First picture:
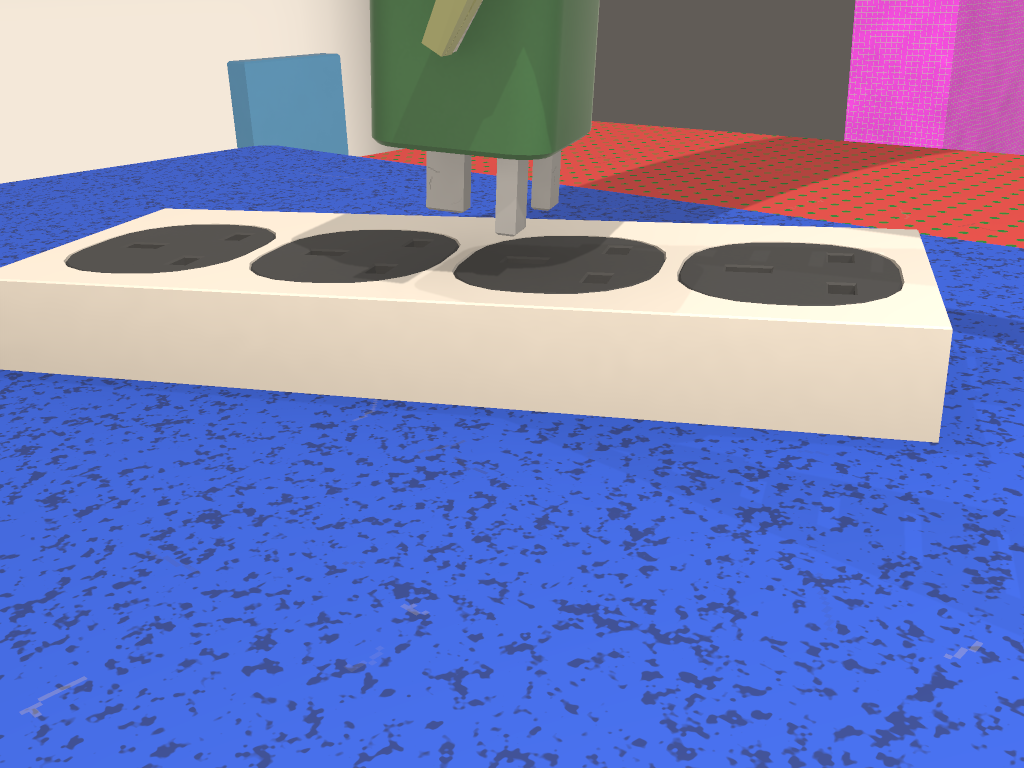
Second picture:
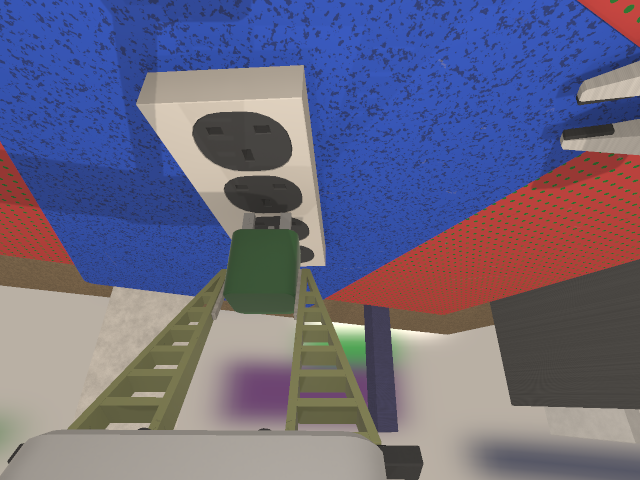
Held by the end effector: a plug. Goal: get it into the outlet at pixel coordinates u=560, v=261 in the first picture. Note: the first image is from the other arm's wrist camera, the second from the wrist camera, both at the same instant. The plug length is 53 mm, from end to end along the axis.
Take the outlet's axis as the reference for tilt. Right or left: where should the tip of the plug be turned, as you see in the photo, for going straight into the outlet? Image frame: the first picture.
right

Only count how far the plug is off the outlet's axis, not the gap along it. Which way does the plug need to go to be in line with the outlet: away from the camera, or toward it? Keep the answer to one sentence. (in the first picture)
It needs to go toward the camera.

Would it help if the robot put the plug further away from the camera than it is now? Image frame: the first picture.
No

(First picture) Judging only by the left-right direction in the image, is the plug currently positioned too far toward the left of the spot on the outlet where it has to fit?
Yes

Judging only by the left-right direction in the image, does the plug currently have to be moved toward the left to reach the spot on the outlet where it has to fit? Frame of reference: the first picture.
No

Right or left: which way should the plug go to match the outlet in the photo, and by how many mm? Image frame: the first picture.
Right, 15.3 mm

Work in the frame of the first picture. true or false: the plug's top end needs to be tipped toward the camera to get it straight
false
